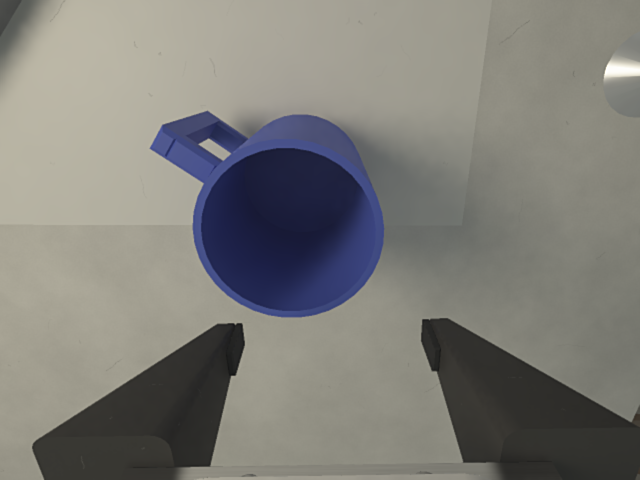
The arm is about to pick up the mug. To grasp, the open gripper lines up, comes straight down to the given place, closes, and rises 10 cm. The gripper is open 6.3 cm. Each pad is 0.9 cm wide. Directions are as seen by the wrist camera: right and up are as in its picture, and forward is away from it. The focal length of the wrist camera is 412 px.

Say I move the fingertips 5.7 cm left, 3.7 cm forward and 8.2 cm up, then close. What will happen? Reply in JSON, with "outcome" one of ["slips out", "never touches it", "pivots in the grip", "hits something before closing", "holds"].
{"outcome": "hits something before closing"}
